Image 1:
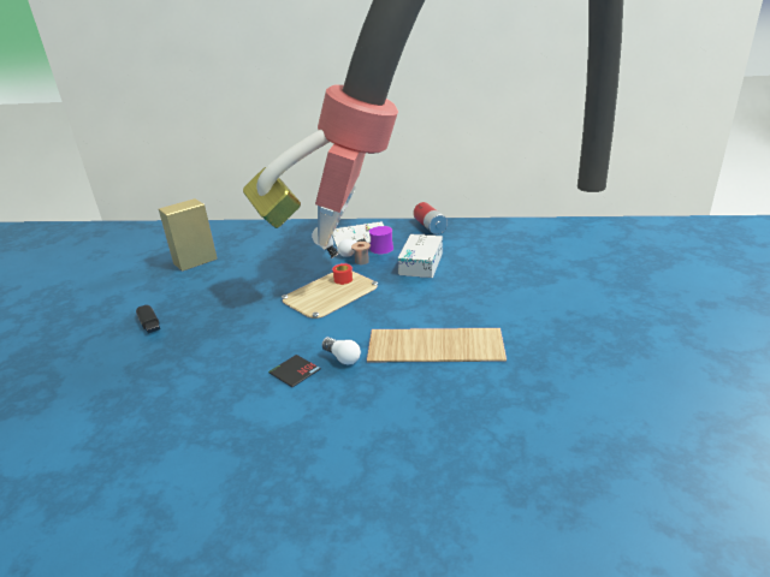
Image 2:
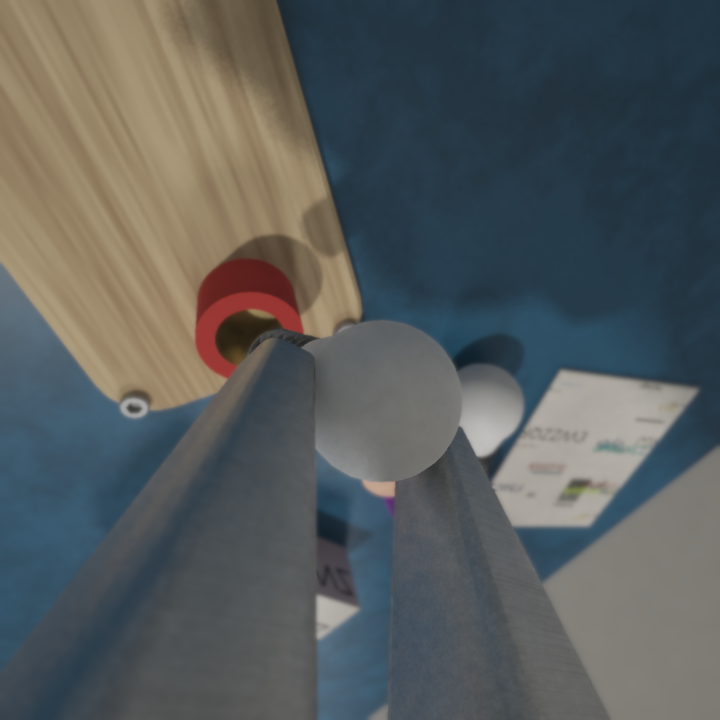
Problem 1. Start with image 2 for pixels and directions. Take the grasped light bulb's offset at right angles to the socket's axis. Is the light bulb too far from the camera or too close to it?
Too close to the camera, by 4.6 mm.

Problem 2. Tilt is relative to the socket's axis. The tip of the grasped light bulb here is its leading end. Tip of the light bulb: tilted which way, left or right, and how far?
30° to the left

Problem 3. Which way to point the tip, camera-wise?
Toward the camera.

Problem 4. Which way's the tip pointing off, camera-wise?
Away from the camera.

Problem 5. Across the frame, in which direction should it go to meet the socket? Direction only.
left
